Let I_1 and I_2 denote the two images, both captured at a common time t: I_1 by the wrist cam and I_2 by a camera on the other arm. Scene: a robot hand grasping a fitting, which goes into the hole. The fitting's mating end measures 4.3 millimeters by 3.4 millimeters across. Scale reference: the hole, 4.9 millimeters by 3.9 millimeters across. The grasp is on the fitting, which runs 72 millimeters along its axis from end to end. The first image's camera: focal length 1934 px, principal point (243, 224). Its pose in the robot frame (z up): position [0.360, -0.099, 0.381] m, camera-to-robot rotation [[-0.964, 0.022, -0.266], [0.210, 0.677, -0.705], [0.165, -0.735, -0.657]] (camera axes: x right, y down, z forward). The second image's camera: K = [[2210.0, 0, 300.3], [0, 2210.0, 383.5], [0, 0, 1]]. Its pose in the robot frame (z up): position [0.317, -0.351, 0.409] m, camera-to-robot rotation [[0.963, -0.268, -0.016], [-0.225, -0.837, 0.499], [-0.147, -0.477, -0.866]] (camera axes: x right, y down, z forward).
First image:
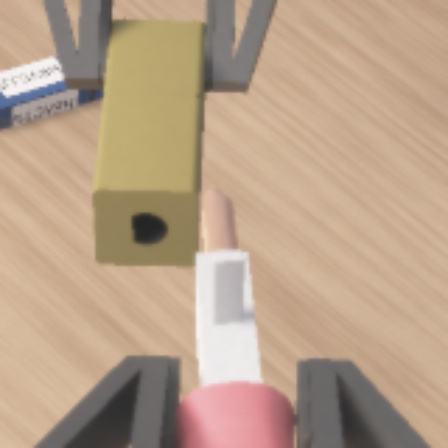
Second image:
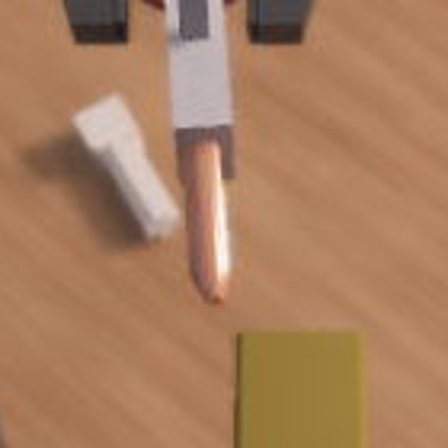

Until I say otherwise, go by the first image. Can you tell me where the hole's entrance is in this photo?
(145, 228)
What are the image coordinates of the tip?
(212, 194)
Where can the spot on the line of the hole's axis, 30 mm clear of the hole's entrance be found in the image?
(130, 436)
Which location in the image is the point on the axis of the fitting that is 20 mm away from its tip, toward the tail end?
(224, 320)
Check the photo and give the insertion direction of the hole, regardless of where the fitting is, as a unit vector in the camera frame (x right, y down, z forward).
[0.01, -0.68, 0.73]
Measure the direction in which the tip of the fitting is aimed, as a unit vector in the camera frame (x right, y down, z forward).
[-0.07, -0.63, 0.77]
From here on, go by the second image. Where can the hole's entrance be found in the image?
(300, 364)
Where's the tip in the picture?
(215, 301)
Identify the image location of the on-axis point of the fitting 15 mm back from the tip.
(205, 155)
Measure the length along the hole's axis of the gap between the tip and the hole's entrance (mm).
2
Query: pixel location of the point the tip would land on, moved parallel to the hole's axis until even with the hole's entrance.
(215, 322)
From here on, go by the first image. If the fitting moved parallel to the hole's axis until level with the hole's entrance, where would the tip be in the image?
(213, 181)
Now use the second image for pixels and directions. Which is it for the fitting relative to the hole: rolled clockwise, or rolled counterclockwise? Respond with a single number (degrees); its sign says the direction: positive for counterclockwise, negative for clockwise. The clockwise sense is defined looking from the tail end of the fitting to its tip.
0
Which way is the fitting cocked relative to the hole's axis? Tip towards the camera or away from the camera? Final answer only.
away
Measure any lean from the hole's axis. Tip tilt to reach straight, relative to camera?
4° toward the camera.
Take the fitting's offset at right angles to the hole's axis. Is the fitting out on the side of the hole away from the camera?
No
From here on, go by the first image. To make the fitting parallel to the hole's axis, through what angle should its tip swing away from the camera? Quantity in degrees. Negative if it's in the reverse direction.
-4
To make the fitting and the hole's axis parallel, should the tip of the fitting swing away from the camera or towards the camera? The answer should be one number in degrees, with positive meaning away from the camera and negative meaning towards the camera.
-4
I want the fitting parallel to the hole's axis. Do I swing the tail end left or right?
left
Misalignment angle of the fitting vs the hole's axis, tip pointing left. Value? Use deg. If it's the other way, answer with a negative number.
+4
